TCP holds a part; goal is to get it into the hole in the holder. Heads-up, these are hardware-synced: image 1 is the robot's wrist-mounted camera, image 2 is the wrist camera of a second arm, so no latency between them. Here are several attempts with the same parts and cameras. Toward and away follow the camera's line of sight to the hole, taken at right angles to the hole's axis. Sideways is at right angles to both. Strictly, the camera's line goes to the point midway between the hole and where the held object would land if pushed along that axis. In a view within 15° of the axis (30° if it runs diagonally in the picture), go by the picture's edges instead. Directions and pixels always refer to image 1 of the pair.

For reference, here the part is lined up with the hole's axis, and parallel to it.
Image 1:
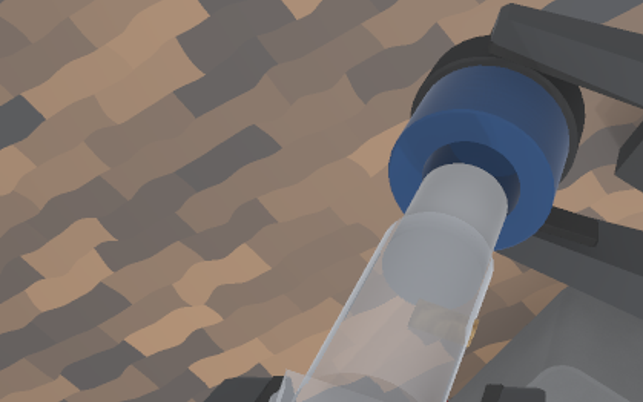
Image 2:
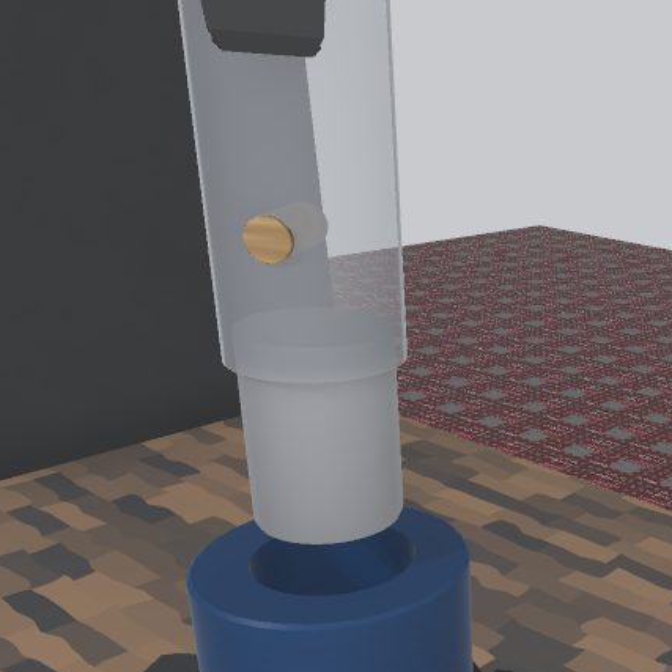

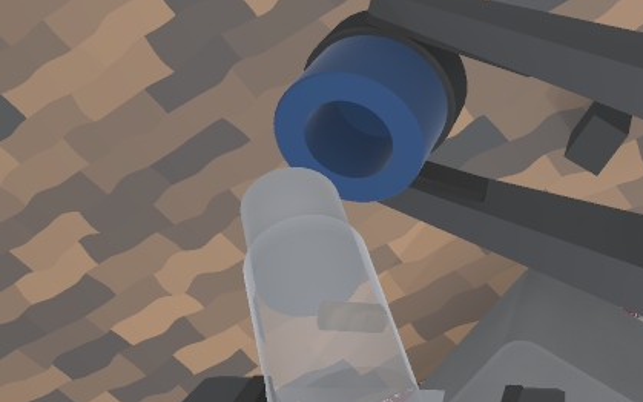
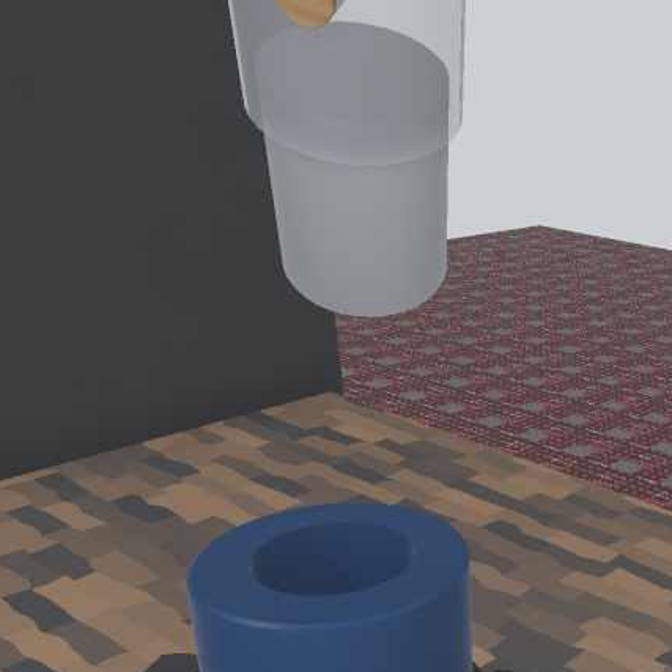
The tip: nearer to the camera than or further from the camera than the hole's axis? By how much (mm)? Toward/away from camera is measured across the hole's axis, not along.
Nearer, 5.2 mm
